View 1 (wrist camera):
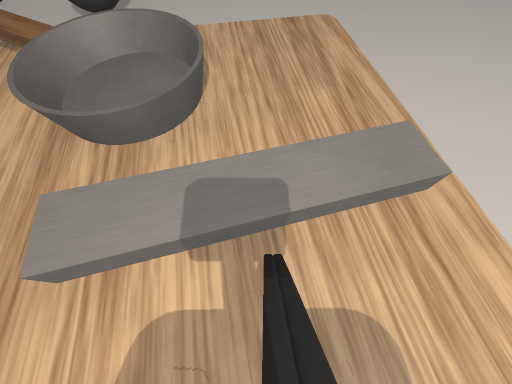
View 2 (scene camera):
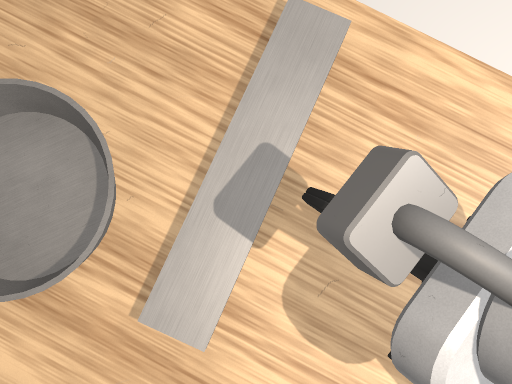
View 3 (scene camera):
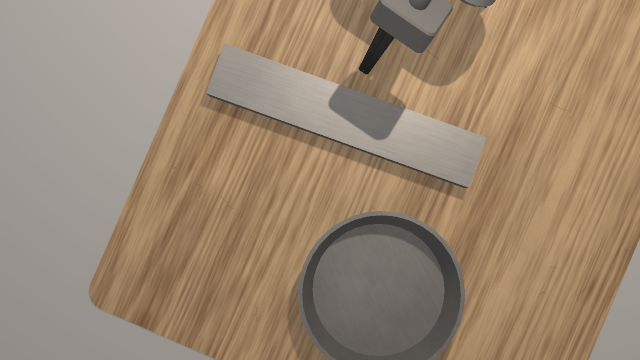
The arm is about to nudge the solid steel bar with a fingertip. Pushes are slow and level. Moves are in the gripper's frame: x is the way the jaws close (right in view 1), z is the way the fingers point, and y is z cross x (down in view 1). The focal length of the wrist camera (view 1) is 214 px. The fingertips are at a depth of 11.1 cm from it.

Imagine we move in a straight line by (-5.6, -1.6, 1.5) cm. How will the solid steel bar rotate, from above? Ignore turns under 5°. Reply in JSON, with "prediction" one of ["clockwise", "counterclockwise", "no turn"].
{"prediction": "clockwise"}

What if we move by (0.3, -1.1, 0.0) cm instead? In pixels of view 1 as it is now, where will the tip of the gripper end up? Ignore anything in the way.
(279, 239)
